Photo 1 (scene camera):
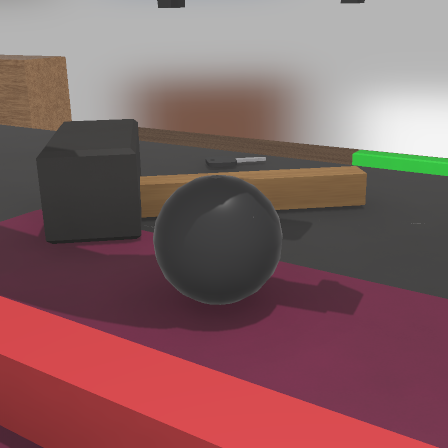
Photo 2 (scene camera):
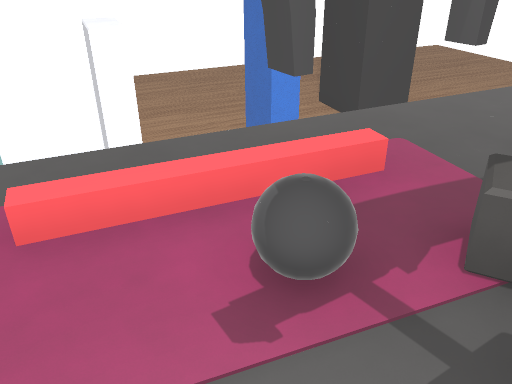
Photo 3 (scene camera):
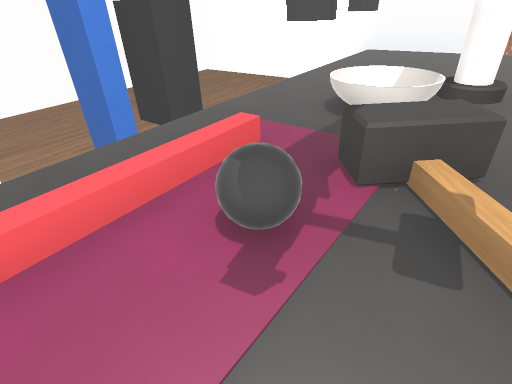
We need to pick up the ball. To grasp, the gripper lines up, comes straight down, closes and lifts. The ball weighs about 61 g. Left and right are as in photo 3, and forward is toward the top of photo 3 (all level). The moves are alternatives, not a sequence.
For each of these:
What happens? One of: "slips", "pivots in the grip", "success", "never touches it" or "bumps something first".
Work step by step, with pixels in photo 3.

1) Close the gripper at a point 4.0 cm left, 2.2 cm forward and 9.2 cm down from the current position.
Open fingertips: [225, 208] and [282, 152]
Their height above the table: 3.6 cm
Way in: clear.
The fingers overlap it by 2.2 cm from their tips.
Width at the pads: 5.4 cm
Once gripped, the pads press on it about 10° from head-on.
Weight: about 61 g
Center of mass: [258, 186], 0.1 cm horizontally from the middle of where it's gripped
The pads can hold that.
Answer: success

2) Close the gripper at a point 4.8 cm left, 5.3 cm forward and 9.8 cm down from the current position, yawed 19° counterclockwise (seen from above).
Open fingertips: [237, 192] and [254, 143]
Their height above the table: 3.1 cm
Way in: a finger hits the ball at [246, 158].
Answer: bumps something first

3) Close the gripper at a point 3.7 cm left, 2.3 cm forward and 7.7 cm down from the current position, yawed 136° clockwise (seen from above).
Open fingertips: [245, 133] and [285, 186]
Their height above the table: 5.1 cm
Way in: clear.
The fingers overlap it by 0.7 cm from their tips.
They meet a corner or a slope.
That's too steep for friction to hold.
Answer: slips

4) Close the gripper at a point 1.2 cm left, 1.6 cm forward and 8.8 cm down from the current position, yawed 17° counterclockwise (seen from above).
Open fingertips: [298, 211] and [305, 148]
Their height above the table: 4.0 cm
Way in: clear.
The fingers overlap it by 0.8 cm from their tips.
They meet a corner or a slope.
That's too steep for friction to hold.
Answer: slips

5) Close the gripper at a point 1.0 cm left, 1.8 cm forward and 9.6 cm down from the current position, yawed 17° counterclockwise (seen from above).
Open fingertips: [300, 220] and [306, 156]
Their height above the table: 3.2 cm
Way in: clear.
The fingers overlap it by 1.4 cm from their tips.
They meet a corner or a slope.
That's too steep for friction to hold.
Answer: slips

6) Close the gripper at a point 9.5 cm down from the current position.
Open fingertips: [301, 236] and [341, 167]
Their height above the table: 3.4 cm
Way in: clear.
Between the pads: nothing. They close 1.0 cm to the side of it.
Answer: never touches it
